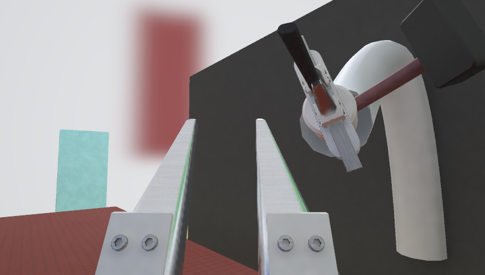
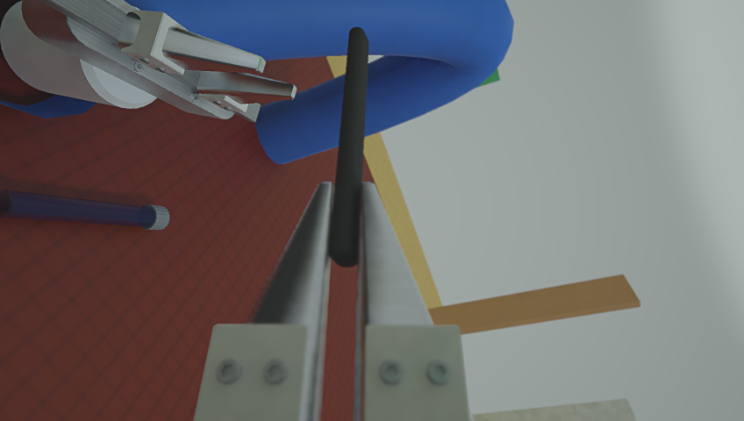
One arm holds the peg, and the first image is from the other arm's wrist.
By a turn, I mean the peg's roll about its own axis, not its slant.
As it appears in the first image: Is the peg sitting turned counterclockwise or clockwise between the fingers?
clockwise
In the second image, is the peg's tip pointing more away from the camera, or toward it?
away
